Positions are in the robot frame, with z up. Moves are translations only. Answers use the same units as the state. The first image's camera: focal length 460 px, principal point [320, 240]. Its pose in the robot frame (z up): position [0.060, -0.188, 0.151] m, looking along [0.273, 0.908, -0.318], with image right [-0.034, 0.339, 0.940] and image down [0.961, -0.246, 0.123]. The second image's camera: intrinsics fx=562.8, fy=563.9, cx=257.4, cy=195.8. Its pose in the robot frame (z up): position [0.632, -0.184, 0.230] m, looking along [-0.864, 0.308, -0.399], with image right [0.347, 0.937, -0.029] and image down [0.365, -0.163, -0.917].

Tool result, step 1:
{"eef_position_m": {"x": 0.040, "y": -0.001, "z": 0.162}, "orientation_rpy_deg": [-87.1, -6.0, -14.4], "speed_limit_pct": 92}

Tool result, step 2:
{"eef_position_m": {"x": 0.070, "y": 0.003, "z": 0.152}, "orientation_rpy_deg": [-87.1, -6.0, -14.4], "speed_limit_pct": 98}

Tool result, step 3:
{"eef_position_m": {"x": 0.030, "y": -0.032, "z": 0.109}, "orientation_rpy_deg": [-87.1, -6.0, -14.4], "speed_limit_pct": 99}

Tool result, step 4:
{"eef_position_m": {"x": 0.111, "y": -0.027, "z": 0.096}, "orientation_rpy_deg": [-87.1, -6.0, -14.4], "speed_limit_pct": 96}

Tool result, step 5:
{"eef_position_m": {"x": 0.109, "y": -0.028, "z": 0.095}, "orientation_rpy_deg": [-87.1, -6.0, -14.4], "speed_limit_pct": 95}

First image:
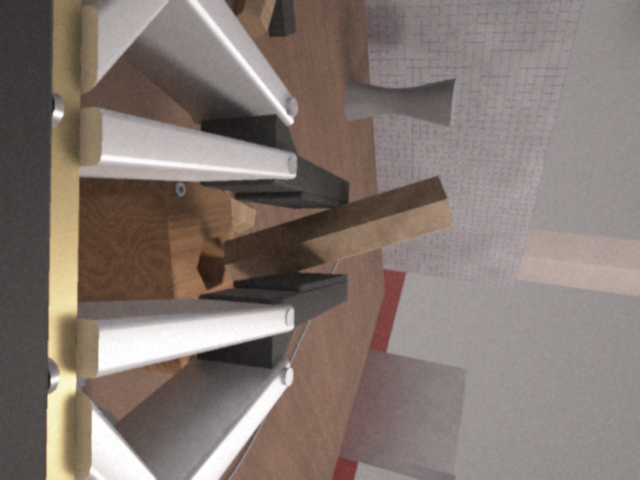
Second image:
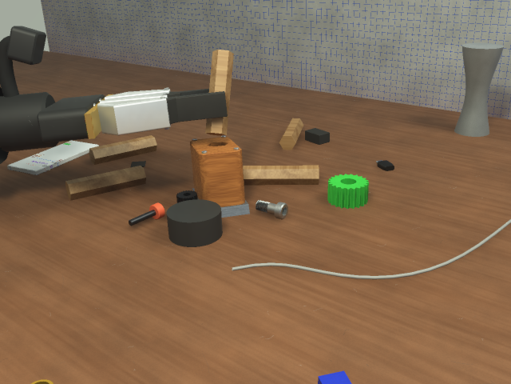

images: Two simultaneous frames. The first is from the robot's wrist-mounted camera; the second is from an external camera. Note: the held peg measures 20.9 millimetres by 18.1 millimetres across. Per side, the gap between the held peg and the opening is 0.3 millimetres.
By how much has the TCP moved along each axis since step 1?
{"x": 0.069, "y": -0.027, "z": -0.067}
